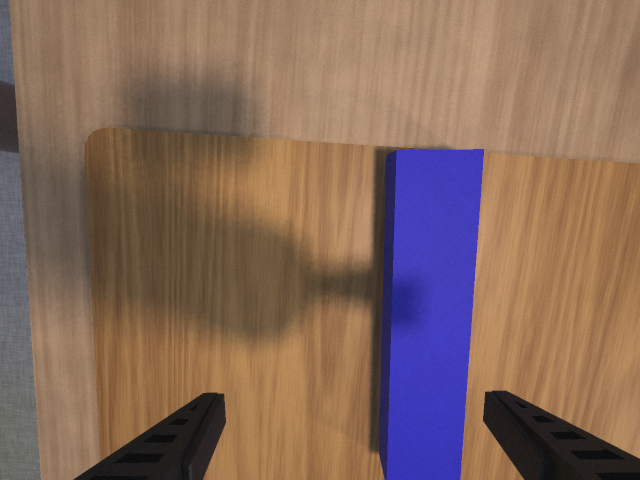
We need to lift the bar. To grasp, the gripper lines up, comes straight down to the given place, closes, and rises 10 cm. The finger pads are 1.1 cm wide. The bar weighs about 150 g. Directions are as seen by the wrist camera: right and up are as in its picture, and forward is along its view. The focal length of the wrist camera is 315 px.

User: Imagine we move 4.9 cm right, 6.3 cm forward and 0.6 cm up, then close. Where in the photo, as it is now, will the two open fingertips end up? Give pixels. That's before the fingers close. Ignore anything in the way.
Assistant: [354, 331] and [513, 329]

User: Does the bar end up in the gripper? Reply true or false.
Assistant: true

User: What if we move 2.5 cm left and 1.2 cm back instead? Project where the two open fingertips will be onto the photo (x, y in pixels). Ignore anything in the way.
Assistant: [125, 429] and [416, 427]

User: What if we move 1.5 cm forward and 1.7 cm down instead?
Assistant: [237, 433] and [462, 431]

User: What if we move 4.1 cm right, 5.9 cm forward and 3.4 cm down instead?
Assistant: [341, 413] and [504, 412]
